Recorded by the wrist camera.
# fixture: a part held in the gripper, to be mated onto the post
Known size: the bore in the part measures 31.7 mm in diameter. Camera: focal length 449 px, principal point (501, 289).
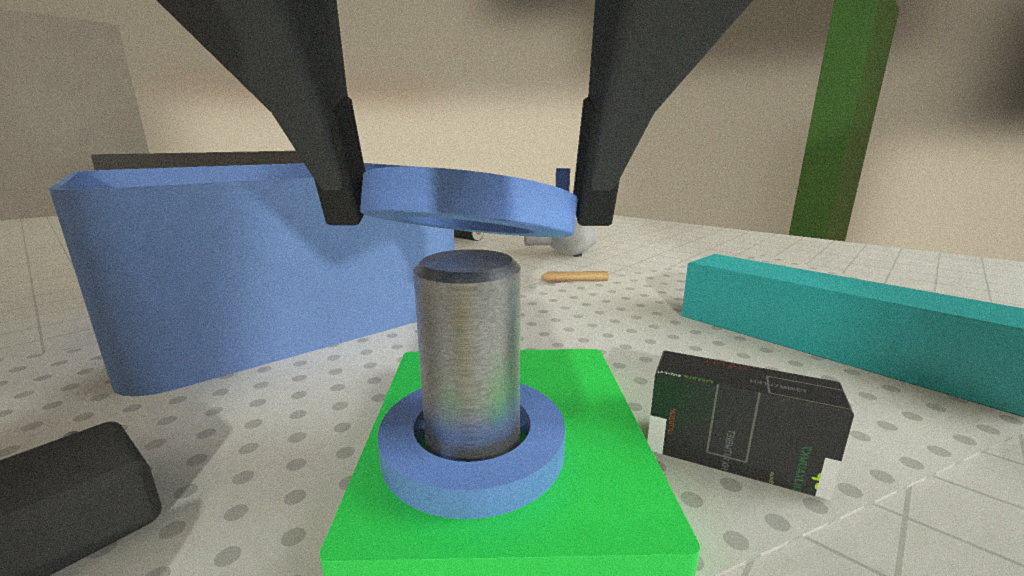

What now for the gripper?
Swing the part's top 7° to the left and 14° nearer to the camera, pivoting on its lower end. Shift the part 3 mm nearer to the camera. Then push it straight on.
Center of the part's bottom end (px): (468, 225)
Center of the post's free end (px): (467, 259)
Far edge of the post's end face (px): (466, 249)
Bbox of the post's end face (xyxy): [421, 249, 512, 272]
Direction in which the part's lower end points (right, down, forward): [-0.10, 0.99, 0.07]
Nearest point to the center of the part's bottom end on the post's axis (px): (466, 227)
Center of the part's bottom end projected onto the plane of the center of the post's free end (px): (469, 256)
